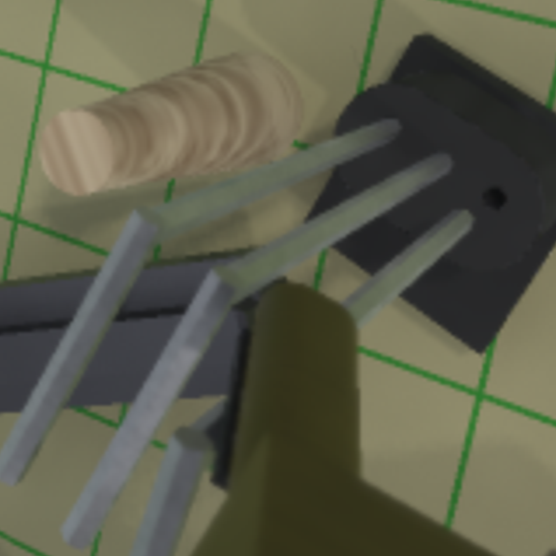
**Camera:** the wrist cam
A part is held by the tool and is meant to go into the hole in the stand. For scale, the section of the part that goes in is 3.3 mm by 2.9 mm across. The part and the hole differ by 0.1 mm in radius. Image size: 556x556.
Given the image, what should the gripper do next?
Twist the part 10° clockwise, as seen from its back end. Move the part 1.8 mm right and 1.0 mm up in the image. Then slide it straight in.
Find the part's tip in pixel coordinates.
(462, 219)
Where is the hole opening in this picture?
(494, 198)
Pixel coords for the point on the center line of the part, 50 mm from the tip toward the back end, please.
(338, 326)
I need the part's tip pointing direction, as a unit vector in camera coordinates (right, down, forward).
[0.44, -0.04, 0.89]
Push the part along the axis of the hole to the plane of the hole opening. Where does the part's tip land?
(481, 204)
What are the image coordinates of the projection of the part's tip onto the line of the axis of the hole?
(475, 213)
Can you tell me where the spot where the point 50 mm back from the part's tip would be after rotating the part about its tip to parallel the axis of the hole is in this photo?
(346, 311)
